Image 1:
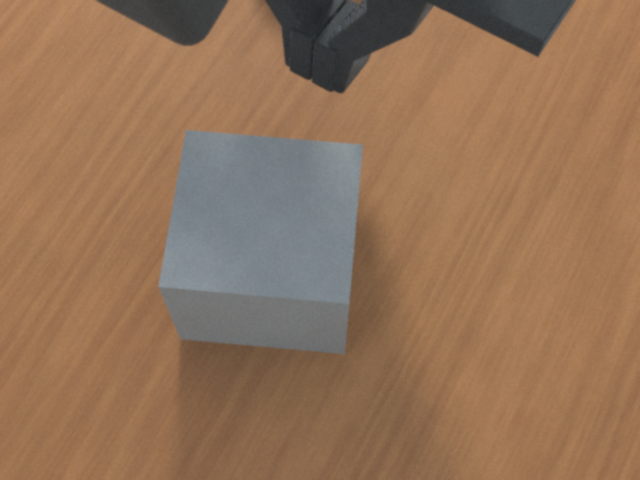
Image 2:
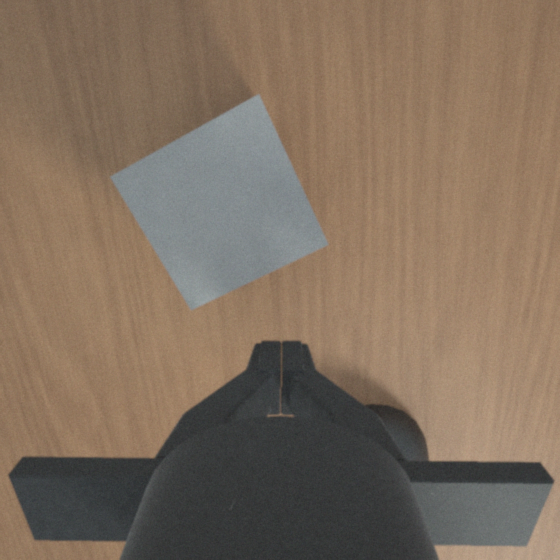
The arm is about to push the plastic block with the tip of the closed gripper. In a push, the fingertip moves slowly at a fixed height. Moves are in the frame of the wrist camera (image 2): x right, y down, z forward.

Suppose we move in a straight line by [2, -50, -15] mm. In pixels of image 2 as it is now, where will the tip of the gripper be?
[286, 232]

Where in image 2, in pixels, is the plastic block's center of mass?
[231, 205]

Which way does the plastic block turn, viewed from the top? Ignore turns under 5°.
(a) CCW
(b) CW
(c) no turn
a
